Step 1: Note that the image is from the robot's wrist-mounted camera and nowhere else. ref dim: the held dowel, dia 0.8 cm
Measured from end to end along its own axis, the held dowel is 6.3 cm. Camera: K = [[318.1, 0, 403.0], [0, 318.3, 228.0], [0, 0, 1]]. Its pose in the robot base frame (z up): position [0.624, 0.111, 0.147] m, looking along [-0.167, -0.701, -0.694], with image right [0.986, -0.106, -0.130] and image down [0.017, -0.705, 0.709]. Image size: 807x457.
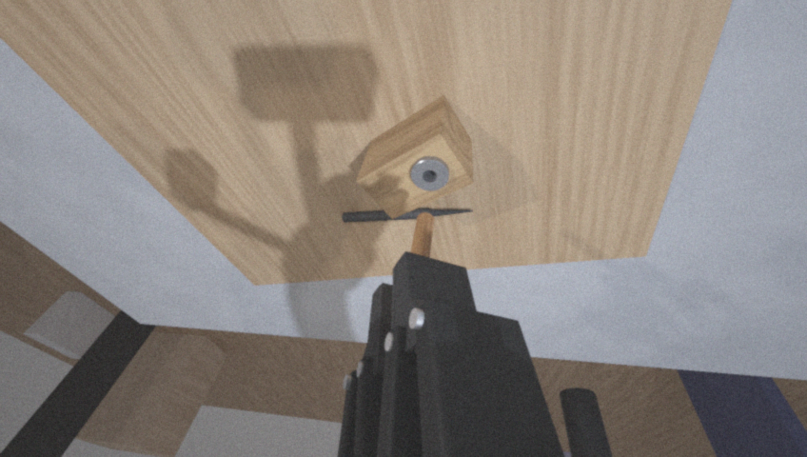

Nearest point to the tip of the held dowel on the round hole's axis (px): (423, 225)
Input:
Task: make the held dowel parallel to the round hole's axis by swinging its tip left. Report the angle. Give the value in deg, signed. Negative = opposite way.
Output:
1
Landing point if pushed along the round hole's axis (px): (431, 171)
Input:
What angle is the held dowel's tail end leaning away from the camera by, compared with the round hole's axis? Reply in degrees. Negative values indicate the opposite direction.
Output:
-9
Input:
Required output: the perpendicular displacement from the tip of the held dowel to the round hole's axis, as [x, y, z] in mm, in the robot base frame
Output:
[-1.1, -3.4, 0.0]
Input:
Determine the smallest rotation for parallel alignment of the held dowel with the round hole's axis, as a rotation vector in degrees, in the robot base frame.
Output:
[9, 0, 0]
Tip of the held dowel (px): (425, 219)
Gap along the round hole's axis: 38.1 mm
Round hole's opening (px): (429, 176)
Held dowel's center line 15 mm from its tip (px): (422, 240)
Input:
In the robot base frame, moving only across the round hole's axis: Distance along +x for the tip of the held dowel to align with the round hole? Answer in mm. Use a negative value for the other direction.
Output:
-1.1
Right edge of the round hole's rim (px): (437, 177)
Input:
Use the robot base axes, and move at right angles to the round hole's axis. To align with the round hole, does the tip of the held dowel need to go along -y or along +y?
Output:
-y
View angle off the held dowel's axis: 35 degrees
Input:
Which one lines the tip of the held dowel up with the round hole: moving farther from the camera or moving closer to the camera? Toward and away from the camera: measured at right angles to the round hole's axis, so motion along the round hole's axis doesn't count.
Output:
Farther
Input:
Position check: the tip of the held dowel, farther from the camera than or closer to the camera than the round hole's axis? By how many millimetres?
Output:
3.5 mm closer
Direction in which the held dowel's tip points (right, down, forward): [0.14, -0.59, 0.79]
